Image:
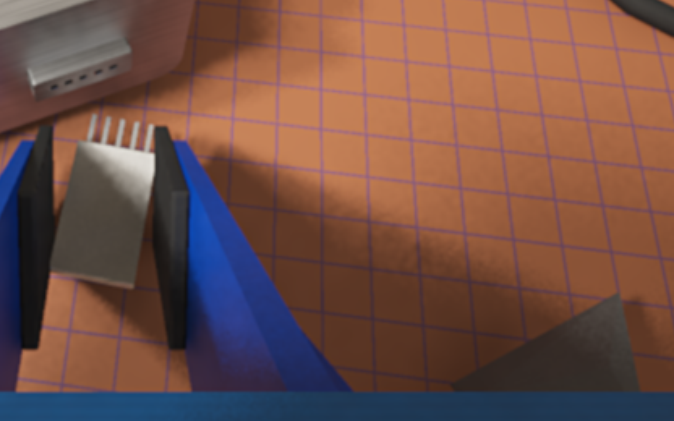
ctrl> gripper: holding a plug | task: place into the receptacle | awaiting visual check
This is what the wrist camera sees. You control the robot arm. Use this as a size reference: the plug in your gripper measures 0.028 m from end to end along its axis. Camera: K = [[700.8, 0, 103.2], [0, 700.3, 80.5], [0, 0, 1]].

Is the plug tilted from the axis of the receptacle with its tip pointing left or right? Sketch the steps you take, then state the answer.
Tip at (122, 120)
20 mm back along its center line: (101, 230)
If it were straight, that would be at (167, 224)
The difference has a component of 63.2 px left
At about 6.05 px/mm, that's 63.2 / 6.05 = 10.4 mm
Its back end leans asin(10.4 / 20) = 31° that way, so its tip points right
Answer: right
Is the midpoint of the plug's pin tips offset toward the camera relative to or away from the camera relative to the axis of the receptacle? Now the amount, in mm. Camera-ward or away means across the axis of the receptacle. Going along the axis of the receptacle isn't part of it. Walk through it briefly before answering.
Tip at (122, 120), receptacle at (83, 77)
Gap along the axis ≈ 4.0 mm
Pushed straight in, it lands at (114, 101)
Its miss has a component of 33.9 px away from the camera
Scale that way ≈ 2.32 px/mm
Offset = 33.9 / 2.32 = 14.6 mm
Answer: away, 14.6 mm
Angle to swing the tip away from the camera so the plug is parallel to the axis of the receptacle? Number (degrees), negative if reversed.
-6
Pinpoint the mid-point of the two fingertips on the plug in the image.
(103, 186)
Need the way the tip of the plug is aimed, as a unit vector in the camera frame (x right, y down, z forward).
[0.19, -0.88, 0.43]
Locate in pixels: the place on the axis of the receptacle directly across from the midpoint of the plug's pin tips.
(92, 98)
